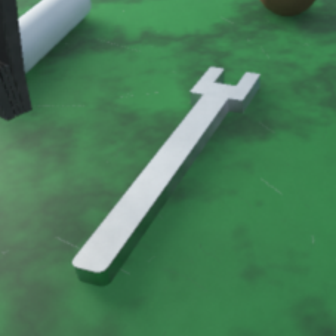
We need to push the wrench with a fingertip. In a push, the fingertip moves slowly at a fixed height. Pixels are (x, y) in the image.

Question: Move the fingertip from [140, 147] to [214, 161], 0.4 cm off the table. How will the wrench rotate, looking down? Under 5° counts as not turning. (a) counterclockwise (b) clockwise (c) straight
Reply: a
